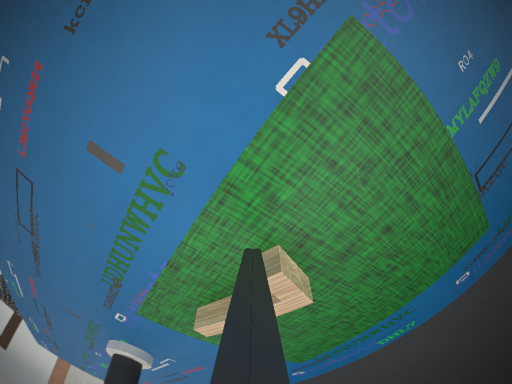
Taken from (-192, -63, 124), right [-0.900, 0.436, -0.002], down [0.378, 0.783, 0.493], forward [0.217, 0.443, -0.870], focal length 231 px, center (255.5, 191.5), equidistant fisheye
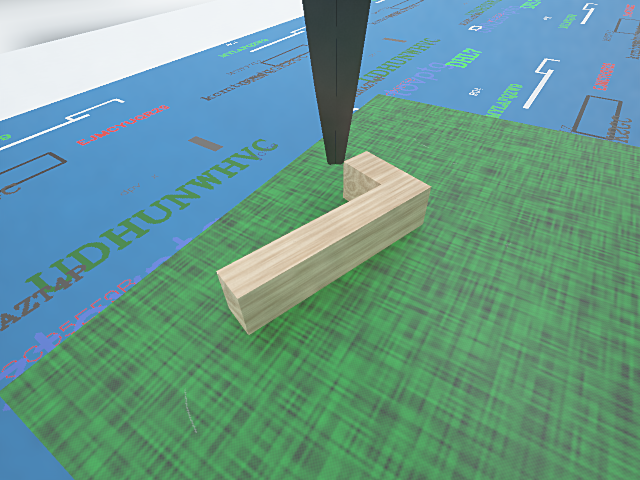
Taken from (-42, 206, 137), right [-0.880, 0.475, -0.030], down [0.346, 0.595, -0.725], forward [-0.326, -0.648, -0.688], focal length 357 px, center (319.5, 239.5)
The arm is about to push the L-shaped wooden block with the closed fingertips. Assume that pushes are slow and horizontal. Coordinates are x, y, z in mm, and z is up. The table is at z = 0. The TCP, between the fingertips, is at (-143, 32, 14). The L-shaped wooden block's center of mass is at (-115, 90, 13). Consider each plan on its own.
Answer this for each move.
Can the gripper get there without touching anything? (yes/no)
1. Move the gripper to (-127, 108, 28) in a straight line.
no
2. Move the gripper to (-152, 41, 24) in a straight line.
yes
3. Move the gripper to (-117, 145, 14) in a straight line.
no
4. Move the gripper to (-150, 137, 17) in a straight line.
no
